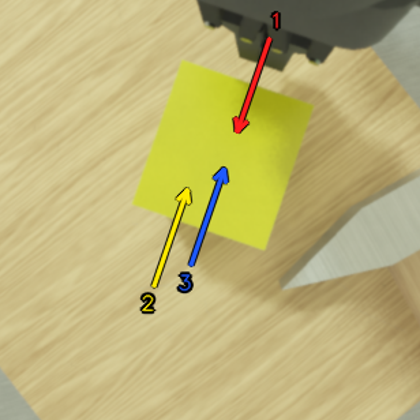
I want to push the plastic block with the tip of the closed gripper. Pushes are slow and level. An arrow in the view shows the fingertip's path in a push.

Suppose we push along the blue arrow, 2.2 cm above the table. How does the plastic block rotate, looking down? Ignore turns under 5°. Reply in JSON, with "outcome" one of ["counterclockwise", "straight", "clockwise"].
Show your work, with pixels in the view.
The push goes from (191, 264) to (224, 169).
In the view, it goes mostly up.
The center of mass is at (225, 158).
The push's line passes through the center of mass.
Pushing up, through the center of mass, slides it with almost no turn.
Answer: {"outcome": "straight"}
